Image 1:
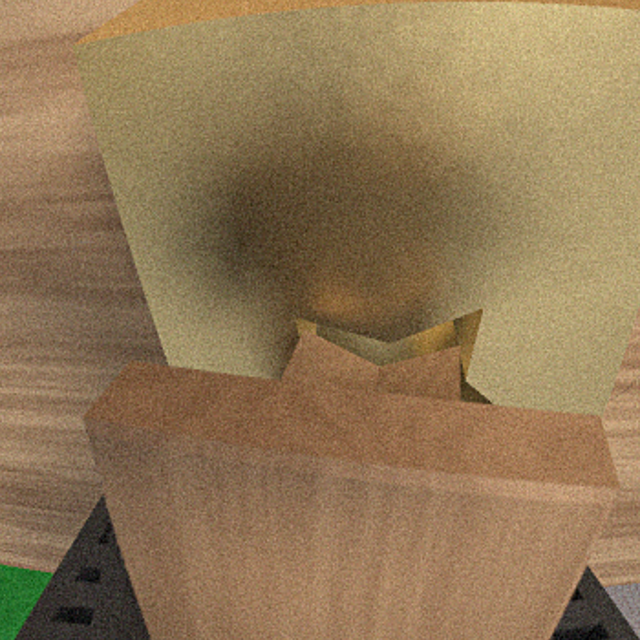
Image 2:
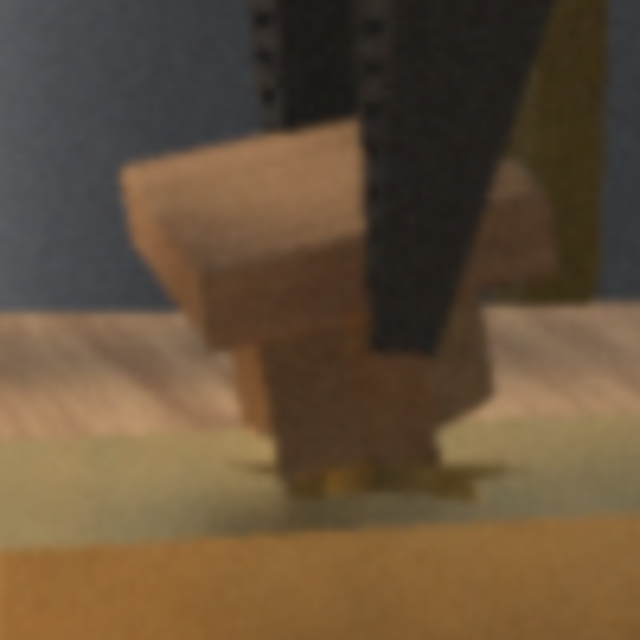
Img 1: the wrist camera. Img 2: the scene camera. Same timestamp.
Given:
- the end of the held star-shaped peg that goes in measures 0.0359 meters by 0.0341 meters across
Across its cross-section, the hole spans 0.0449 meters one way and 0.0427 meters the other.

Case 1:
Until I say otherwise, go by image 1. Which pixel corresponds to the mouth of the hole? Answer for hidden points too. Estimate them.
(390, 401)

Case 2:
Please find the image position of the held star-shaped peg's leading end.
(376, 419)

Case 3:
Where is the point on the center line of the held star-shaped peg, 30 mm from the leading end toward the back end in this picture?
(342, 568)

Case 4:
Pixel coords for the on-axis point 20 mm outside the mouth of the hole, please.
(396, 503)

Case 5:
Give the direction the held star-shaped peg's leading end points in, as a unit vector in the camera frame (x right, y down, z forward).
[0.24, -0.47, 0.85]

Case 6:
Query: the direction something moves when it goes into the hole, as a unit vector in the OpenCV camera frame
[0.06, -0.65, 0.75]

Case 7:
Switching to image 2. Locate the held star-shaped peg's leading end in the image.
(368, 435)

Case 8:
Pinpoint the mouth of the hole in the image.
(381, 475)

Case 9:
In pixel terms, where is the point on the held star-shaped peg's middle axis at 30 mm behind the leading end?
(338, 237)

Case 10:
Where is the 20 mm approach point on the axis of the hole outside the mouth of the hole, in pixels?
(385, 335)

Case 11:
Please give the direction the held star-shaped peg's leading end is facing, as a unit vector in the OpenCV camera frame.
[0.08, 0.94, 0.33]

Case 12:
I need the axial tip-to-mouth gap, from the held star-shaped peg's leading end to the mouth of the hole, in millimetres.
6 mm

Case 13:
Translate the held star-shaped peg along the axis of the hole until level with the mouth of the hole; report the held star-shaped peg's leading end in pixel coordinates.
(366, 479)

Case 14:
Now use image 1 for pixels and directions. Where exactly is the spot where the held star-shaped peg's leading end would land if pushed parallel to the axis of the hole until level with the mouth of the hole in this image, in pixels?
(374, 389)

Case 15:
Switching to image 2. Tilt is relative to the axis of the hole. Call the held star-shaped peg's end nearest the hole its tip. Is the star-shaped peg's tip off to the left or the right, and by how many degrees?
The right, 9.3°

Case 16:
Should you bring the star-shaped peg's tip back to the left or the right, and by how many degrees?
The left, 9.3°

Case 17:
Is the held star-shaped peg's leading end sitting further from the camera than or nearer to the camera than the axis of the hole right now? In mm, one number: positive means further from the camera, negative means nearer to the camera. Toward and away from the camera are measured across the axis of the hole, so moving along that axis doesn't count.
-3

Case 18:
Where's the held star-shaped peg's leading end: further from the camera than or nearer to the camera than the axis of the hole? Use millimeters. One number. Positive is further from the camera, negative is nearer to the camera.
-3

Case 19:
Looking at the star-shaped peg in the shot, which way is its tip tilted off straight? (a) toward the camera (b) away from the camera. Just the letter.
b

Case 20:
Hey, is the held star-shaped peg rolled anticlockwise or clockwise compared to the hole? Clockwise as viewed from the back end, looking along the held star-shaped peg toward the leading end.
clockwise
